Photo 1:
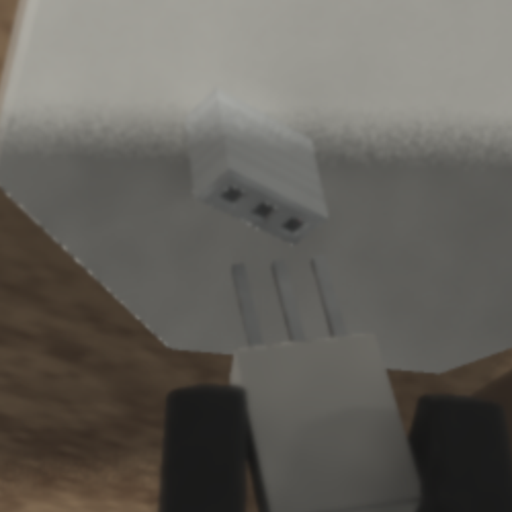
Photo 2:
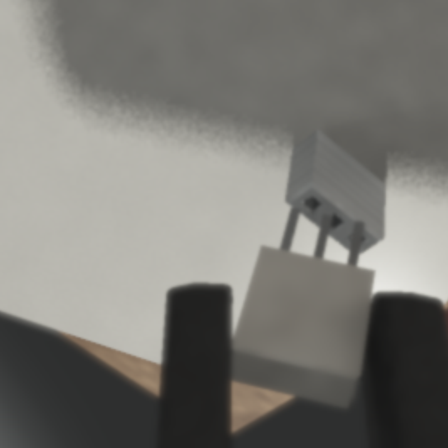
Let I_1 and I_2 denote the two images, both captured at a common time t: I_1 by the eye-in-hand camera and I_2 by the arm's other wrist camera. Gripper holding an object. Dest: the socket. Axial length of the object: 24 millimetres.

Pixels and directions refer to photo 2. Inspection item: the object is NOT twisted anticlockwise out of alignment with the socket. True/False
False

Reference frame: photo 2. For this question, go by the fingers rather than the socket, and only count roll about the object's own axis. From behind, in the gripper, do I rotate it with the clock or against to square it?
against

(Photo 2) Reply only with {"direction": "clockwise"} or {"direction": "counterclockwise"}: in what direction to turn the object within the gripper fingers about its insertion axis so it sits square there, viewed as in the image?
{"direction": "counterclockwise"}

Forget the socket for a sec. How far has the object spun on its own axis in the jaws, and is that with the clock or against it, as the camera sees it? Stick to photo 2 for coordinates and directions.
3 degrees with the clock

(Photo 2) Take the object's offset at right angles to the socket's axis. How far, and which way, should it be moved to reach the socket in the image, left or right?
0.9 mm right

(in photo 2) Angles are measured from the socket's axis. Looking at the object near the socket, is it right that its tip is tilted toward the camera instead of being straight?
No

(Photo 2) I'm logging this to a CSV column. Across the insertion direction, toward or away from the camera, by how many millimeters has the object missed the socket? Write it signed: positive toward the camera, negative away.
3.2

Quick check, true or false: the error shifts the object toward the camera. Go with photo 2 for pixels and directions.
True

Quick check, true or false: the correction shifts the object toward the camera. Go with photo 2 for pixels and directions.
False

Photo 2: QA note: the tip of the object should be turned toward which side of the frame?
Left

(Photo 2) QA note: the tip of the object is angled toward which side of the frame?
Right
